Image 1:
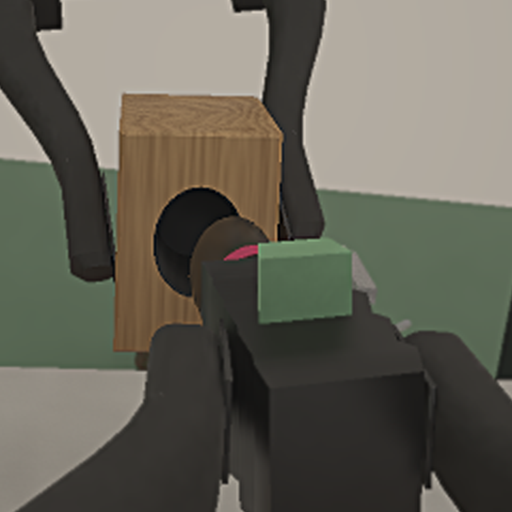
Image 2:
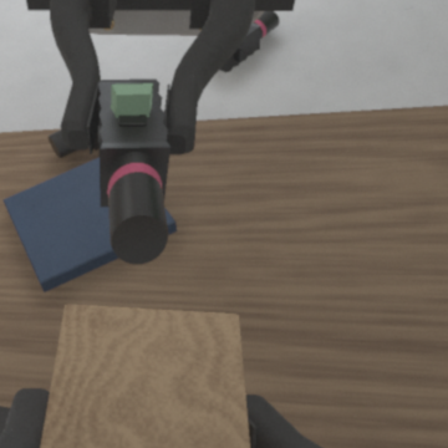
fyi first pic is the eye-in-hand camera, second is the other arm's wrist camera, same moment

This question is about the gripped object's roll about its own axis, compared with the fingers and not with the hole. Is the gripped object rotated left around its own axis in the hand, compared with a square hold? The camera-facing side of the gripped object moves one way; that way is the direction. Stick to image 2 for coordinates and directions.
no
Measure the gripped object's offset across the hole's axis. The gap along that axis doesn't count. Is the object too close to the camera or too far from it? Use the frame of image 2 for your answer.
Too close
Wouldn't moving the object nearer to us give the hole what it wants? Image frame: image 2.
No
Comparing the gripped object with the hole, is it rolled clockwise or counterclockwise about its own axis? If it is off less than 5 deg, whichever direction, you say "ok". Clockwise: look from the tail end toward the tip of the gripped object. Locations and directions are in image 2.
ok
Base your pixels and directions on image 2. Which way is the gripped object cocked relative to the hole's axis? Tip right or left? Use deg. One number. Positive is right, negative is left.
7
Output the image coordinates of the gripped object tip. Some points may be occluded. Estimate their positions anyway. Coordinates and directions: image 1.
(231,270)
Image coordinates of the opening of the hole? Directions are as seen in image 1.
(198,243)
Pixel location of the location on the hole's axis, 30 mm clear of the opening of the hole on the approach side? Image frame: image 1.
(213,320)
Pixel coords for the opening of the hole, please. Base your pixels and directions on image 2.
(147,366)
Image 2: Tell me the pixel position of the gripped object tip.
(139,241)
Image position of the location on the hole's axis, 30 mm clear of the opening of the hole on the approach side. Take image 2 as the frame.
(152,240)
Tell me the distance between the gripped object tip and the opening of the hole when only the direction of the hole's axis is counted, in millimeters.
25.2
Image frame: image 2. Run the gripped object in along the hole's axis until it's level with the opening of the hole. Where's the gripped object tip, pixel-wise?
(132,350)
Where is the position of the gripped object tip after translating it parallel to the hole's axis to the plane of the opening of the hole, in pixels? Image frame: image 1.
(216,213)
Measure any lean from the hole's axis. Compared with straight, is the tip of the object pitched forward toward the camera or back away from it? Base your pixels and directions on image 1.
The tip is pitched forward toward the camera.
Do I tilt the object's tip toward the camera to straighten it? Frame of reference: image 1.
No.
